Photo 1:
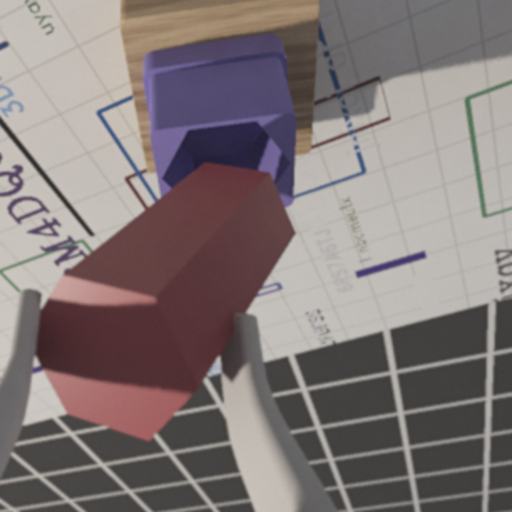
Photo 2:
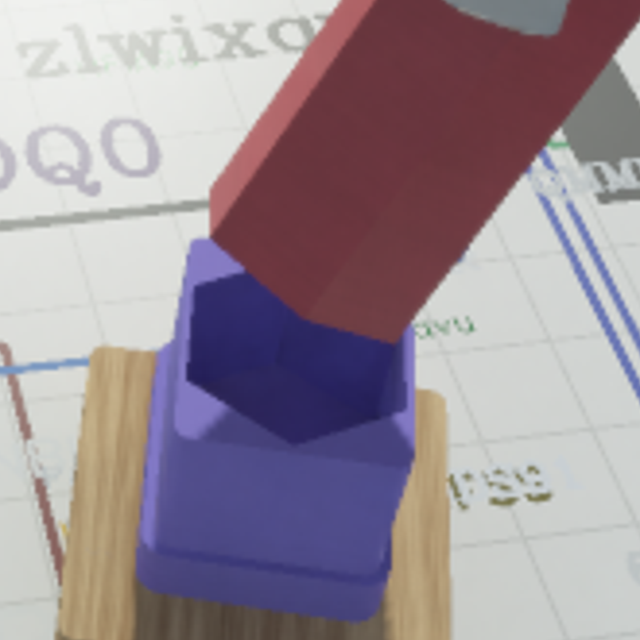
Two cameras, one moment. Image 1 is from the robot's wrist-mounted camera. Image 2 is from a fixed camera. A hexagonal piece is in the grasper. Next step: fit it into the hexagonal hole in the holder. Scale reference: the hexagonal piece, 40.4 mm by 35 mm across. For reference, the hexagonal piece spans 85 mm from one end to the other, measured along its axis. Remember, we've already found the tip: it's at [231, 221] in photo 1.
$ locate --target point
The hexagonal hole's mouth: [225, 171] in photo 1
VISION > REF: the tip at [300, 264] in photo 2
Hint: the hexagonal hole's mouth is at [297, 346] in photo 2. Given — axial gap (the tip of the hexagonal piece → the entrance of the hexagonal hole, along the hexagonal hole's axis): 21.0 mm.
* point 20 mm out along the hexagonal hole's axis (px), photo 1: [231, 212]
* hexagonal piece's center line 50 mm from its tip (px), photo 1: [171, 288]
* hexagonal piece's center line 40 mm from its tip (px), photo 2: [439, 72]
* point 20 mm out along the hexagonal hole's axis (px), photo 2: [316, 271]
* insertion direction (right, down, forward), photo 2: [-0.02, 0.70, 0.71]
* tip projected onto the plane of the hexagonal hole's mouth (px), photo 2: [281, 344]
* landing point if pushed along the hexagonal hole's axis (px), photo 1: [225, 177]
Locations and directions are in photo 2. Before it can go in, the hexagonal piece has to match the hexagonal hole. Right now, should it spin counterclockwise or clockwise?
counterclockwise
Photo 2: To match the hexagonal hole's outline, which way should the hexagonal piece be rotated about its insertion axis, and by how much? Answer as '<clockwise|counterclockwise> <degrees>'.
counterclockwise 5
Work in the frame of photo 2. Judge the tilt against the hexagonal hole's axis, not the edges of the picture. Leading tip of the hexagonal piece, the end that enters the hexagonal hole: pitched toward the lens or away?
Toward the lens
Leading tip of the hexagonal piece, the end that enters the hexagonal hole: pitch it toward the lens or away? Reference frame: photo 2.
Away
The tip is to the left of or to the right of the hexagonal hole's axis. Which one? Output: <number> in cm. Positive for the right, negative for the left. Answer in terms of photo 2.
-0.27
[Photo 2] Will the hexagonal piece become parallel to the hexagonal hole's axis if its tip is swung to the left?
no
